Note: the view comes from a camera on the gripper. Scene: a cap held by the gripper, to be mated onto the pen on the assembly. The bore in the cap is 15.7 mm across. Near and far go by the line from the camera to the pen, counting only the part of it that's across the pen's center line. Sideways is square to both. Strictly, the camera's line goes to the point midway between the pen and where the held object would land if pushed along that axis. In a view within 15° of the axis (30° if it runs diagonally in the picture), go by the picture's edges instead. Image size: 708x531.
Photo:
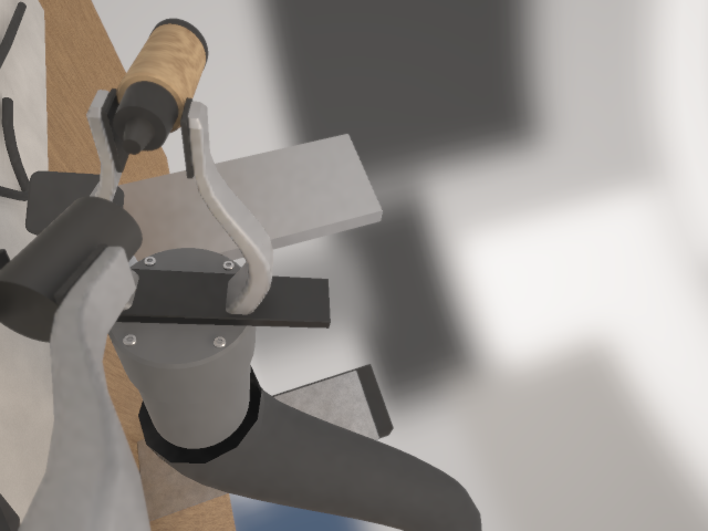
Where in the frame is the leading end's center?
[107, 226]

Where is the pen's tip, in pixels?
[131, 147]

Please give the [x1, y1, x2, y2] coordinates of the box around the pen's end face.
[122, 139, 140, 154]

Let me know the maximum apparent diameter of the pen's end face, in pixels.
20

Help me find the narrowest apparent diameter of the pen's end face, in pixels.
14

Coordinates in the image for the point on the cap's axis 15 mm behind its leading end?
[71, 266]

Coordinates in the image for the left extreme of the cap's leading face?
[71, 205]

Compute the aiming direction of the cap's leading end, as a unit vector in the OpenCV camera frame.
[0.13, -0.65, 0.74]

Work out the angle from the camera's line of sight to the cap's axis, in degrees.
50

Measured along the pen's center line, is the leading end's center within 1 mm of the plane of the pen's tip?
No

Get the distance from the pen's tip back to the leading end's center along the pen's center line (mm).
12

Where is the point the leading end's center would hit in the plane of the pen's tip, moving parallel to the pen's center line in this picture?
[121, 195]

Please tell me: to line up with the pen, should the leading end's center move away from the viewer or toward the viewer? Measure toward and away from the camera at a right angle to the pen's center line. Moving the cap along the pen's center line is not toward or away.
Toward

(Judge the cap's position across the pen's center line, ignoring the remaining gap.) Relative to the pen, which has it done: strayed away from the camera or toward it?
away

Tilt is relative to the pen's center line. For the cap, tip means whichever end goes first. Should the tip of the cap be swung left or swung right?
It should be swung left.

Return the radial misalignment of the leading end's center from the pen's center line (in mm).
16
